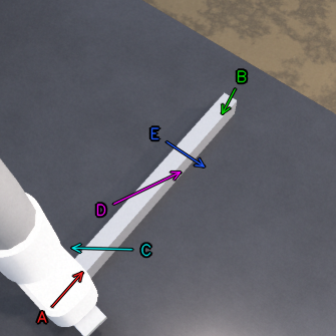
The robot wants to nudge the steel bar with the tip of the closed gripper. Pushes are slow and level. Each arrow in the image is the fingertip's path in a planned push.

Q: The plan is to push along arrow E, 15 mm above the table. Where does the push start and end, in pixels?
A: From (166, 141) to (203, 166)

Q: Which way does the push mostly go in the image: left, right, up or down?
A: right

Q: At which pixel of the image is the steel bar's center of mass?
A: (160, 181)

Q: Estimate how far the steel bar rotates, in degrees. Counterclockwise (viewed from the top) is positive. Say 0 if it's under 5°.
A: -18
